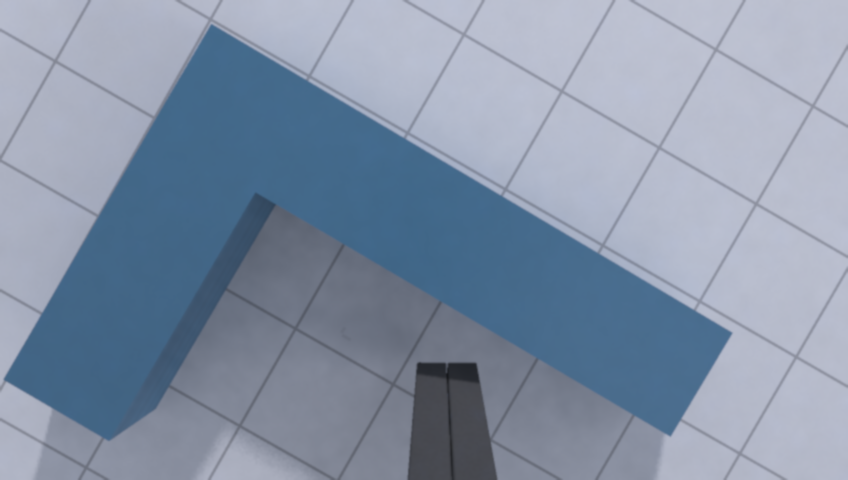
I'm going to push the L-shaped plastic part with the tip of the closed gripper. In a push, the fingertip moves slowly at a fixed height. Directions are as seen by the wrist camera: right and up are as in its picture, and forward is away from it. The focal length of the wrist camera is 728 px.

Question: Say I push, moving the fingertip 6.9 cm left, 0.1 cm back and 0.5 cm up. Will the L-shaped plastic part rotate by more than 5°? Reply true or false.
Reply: true
